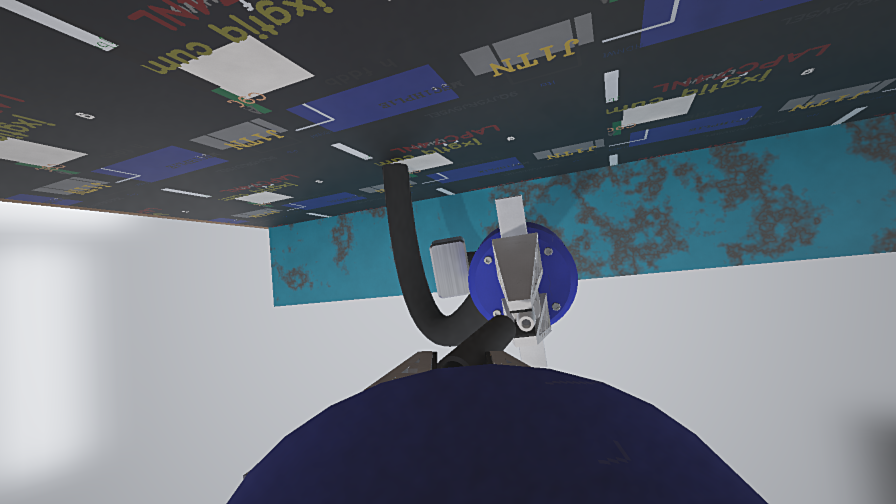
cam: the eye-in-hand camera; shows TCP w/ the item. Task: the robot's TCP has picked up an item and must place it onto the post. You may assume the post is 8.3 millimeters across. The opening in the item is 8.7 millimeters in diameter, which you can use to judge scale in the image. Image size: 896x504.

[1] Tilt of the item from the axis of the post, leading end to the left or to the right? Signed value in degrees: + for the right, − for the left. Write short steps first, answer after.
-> Leading end at (501, 328)
30 mm back along its center line: (479, 350)
If it were straight, that would be at (497, 355)
The difference has a component of 17.6 px to the left
At about 3.07 px/mm, that's 17.6 / 3.07 = 5.7 mm
Its back end leans asin(5.7 / 30) = 11° that way, so its leading end points to the right
Answer: 11
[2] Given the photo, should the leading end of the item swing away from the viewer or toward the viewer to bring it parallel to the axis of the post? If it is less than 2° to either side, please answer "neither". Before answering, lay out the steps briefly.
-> Leading end at (501, 328)
30 mm back along its center line: (479, 350)
If it were straight, that would be at (497, 355)
The difference has a component of 1.8 px toward the viewer
At about 2.94 px/mm, that's 1.8 / 2.94 = 0.6 mm
Its back end leans asin(0.6 / 30) = 1° that way, so its leading end points away from the viewer
Answer: neither
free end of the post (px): (526, 323)
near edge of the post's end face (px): (526, 316)
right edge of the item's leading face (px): (516, 331)
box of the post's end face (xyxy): [518, 316, 533, 331]
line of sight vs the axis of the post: 16°
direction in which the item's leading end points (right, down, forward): [0.36, -0.07, 0.93]
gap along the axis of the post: 12.8 mm
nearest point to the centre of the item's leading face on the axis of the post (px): (526, 332)
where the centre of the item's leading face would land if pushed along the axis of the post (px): (503, 320)
